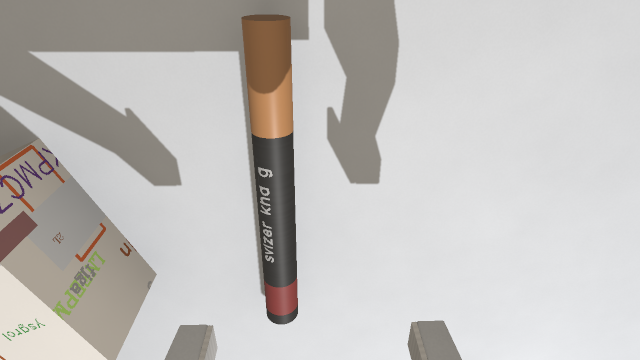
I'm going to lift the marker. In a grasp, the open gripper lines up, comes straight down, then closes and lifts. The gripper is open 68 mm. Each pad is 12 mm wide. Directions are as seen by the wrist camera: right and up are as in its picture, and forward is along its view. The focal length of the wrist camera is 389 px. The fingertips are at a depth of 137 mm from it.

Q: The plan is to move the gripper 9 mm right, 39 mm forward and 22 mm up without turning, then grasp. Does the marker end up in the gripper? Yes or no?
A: No
